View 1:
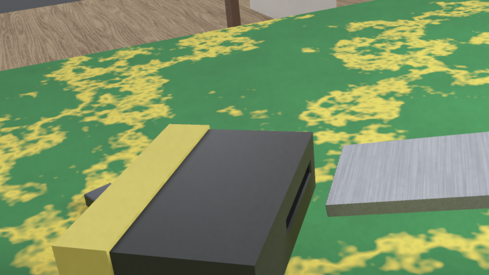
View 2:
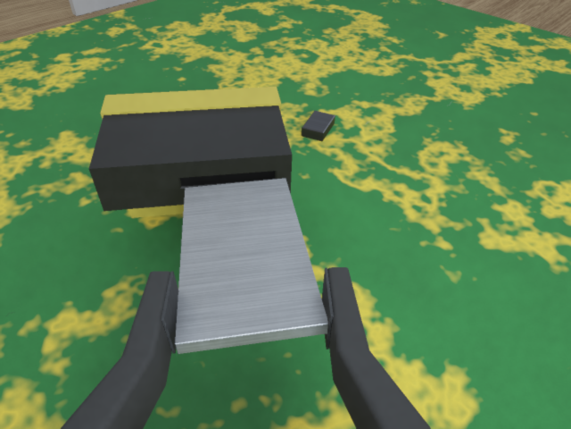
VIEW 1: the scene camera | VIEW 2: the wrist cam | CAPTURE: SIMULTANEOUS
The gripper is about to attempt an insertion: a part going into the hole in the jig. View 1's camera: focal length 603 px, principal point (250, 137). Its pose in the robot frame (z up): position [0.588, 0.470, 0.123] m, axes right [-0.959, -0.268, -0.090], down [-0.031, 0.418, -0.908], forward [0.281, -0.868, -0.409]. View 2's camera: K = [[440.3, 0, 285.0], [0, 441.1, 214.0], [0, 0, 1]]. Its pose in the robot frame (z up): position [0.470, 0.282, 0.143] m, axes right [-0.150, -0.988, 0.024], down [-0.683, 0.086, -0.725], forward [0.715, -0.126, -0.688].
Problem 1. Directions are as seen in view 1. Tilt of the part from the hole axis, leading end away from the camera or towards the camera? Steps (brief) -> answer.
If it were straight, the part would be seen about 82° from end-on
It's seen about 78° from end-on
Its rear end leans 82 - 78 = 4° towards the camera, so its leading end points away from the camera
So: away
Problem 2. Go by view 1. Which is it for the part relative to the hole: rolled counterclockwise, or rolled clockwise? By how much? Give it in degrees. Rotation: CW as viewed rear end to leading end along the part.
counterclockwise, 1°
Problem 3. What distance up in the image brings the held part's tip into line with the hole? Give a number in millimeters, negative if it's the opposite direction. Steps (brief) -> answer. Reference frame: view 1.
Leading end at (335, 178), hole at (299, 194)
Gap along the axis ≈ 13.0 mm
Pushed straight in, it lands at (300, 176)
Its miss has a component of 18.1 px up in the image
Scale that way ≈ 2.73 px/mm
Offset = 18.1 / 2.73 = 6.6 mm
So: -6.6
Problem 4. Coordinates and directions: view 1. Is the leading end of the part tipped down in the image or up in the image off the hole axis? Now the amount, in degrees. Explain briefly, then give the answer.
Leading end at (335, 178)
30 mm back along its center line: (421, 171)
If it were straight, that would be at (422, 182)
The difference has a component of 10.6 px up in the image
At about 2.89 px/mm, that's 10.6 / 2.89 = 3.7 mm
Its rear end leans asin(3.7 / 30) = 7° that way, so its leading end points down in the image
So: down, 7°
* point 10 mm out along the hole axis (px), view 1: (327, 196)
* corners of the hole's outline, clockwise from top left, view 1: (310, 161), (311, 172), (287, 233), (286, 221)
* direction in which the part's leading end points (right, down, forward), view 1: [-0.94, 0.10, 0.34]
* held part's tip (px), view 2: (236, 187)
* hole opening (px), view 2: (228, 179)
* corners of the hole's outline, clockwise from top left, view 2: (179, 179), (275, 171), (275, 180), (181, 187)
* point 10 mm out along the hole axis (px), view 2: (229, 193)
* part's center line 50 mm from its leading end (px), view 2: (245, 262)
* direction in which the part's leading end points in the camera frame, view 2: [-0.15, -0.57, 0.81]
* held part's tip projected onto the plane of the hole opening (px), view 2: (234, 169)
